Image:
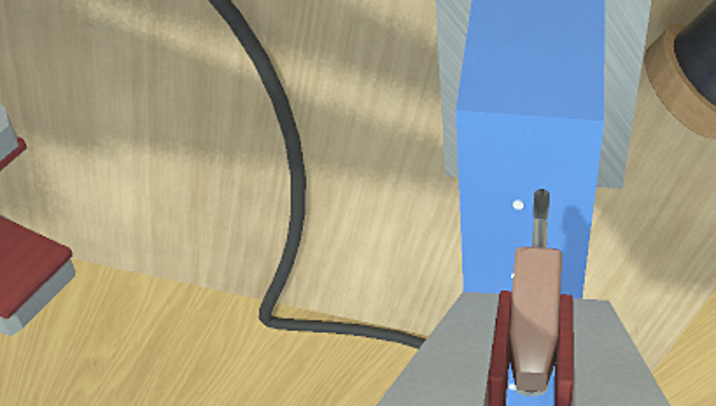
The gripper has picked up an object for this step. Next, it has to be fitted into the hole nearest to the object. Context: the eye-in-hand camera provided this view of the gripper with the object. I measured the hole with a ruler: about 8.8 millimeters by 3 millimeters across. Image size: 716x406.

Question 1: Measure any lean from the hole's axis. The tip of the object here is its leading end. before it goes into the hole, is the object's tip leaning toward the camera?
yes
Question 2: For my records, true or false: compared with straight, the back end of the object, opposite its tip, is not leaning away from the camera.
False
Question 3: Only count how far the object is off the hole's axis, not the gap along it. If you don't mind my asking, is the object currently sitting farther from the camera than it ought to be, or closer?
closer
